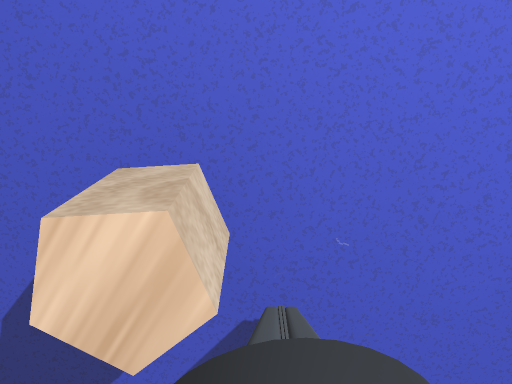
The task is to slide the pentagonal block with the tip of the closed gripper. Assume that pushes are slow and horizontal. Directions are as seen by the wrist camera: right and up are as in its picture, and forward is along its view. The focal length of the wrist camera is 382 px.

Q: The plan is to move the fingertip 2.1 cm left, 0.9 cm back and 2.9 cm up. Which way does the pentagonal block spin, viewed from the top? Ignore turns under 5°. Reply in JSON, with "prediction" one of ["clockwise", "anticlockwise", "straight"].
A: {"prediction": "anticlockwise"}
